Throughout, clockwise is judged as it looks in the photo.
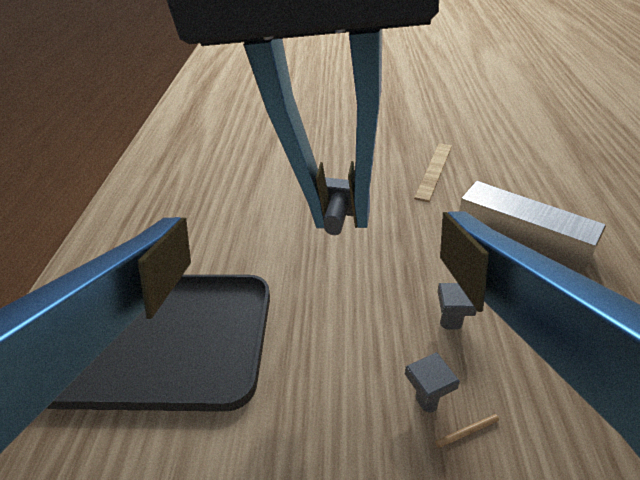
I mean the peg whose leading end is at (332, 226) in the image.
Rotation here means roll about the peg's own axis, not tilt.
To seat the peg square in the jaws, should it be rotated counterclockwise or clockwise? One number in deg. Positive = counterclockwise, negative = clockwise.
7
